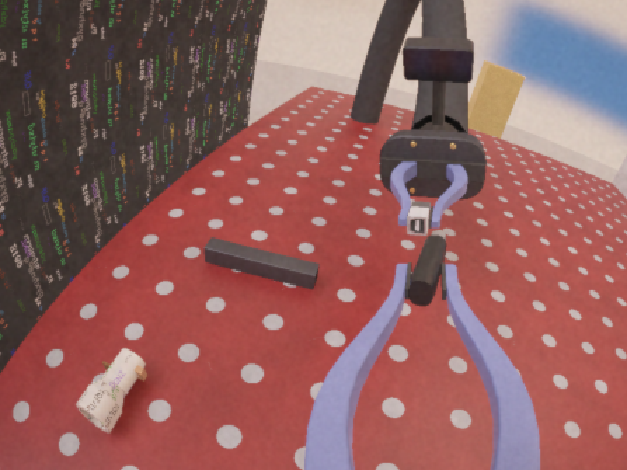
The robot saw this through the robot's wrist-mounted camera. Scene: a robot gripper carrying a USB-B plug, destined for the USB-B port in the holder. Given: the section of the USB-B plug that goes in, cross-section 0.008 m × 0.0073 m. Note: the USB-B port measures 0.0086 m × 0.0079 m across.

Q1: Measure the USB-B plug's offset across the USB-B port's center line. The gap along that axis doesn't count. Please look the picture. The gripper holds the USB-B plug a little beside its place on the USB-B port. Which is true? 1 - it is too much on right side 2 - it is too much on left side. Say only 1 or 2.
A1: 1
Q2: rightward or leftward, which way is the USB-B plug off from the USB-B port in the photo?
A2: rightward
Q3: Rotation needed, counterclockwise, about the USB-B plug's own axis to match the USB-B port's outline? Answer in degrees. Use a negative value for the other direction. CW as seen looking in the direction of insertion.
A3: -1
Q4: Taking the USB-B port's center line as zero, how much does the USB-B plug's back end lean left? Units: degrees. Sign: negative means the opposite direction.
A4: 5
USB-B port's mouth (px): [417, 225]
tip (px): [439, 236]
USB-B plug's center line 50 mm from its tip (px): [421, 290]
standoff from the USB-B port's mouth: 11 mm
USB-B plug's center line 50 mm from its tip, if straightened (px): [433, 291]
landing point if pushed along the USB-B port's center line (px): [440, 227]
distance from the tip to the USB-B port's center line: 13 mm
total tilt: 5°
